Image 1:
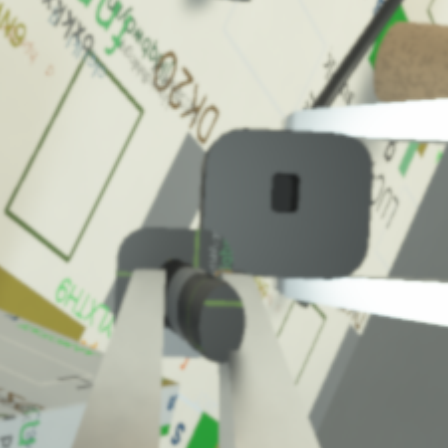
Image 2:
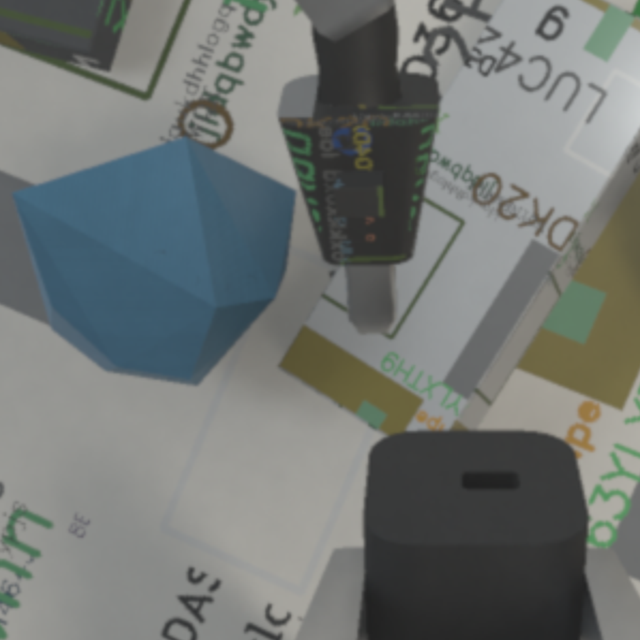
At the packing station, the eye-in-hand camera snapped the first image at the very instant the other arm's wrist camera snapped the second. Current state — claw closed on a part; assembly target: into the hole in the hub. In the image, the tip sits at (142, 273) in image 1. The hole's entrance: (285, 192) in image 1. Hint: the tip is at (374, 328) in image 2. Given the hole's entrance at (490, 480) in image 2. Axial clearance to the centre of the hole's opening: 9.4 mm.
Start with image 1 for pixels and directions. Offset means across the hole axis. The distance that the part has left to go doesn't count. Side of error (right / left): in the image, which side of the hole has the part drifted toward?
Left
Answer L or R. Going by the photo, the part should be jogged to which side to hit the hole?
R
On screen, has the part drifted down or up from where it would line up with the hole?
Down
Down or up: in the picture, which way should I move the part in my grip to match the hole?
up
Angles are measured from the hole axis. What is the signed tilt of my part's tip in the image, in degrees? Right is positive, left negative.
-9°
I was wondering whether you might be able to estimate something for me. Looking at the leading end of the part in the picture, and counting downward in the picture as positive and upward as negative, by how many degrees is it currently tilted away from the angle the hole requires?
-2°
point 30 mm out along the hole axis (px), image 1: (308, 191)
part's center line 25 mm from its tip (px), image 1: (168, 290)
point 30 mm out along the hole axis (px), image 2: (497, 215)
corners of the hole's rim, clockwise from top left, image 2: (462, 471), (517, 471), (519, 489), (462, 489)
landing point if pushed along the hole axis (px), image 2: (375, 398)
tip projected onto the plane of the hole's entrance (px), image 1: (143, 269)
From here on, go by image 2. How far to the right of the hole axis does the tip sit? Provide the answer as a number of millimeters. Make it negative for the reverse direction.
-14
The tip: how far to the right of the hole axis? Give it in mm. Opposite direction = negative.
-14
